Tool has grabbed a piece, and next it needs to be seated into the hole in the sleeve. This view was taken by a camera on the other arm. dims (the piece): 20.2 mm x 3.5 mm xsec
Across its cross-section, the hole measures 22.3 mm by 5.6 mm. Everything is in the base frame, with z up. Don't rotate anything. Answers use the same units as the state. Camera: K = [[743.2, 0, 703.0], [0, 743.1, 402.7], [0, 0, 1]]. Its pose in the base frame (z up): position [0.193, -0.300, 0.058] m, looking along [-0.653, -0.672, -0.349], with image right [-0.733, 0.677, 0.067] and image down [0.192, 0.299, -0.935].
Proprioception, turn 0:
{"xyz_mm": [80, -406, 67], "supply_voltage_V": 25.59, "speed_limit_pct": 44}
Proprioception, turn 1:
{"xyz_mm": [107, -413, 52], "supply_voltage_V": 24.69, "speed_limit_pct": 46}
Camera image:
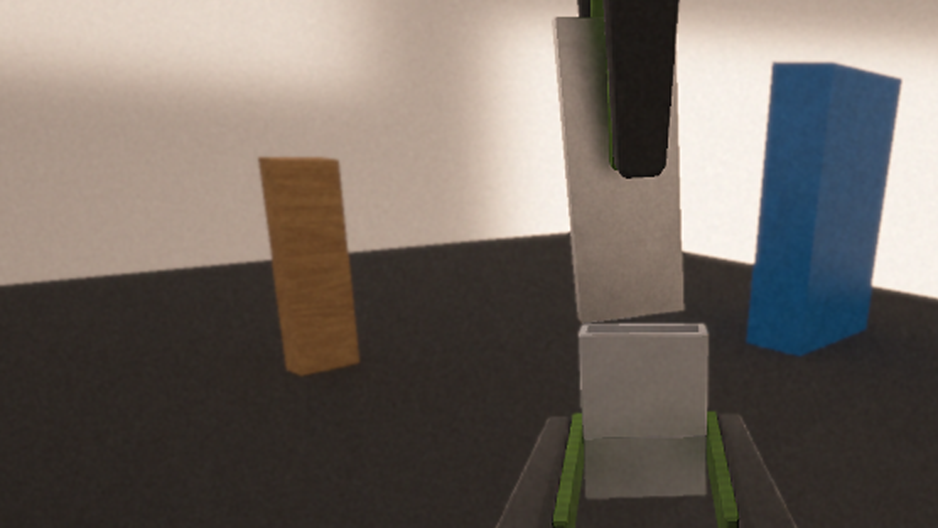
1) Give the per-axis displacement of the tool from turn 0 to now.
[27, -7, -15]
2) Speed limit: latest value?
46%
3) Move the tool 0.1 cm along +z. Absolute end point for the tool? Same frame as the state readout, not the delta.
[107, -413, 53]
